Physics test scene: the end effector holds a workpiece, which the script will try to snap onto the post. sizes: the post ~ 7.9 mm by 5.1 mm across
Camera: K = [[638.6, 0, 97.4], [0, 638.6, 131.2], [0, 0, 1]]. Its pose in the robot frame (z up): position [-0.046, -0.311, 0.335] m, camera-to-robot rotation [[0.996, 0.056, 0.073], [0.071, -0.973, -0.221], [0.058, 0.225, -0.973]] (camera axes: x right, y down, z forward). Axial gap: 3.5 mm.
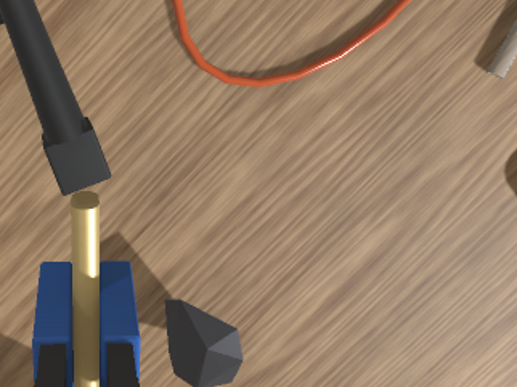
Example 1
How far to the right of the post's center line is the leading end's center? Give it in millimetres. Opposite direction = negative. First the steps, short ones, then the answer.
Leading end at (84, 177), post at (85, 200)
Gap along the axis ≈ 3.5 mm
Pushed straight on, it lands at (84, 195)
Its miss has a component of 0.1 px to the left
Scale that way ≈ 5.51 px/mm
Offset = 0.1 / 5.51 = 0.0 mm
Final answer: 0.0
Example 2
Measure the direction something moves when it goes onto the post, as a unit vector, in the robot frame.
[0.08, -0.99, -0.11]
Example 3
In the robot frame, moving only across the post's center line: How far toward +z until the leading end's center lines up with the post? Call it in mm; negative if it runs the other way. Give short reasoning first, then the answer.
Move to the right ≈ 0.0 mm, along [1.00, 0.08, 0.04]
Move away from the viewer ≈ -1.9 mm, along [0.03, 0.11, -0.99]
z: 0.0 × 0.04 + -1.9 × -0.99 = 1.9 mm
Final answer: 1.9
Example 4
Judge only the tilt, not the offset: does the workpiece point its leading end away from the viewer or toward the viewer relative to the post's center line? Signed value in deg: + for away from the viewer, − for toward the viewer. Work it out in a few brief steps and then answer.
If it were straight, the workpiece would be seen about 67° from end-on
It's seen about 73° from end-on
Its tail end leans 73 - 67 = 6° away from the viewer, so its leading end points toward the viewer
Final answer: -6
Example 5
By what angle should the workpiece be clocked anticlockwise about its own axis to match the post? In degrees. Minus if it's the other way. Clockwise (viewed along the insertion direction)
-6
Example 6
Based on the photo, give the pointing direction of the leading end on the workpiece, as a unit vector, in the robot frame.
[0.41, -0.91, 0.00]
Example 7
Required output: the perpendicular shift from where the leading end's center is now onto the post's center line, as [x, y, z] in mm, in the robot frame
[0.0, -0.2, 1.9]
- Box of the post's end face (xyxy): [70, 191, 99, 209]
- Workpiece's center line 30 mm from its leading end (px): (22, 20)
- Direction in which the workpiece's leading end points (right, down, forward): [0.35, 0.91, 0.23]
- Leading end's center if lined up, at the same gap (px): (84, 182)
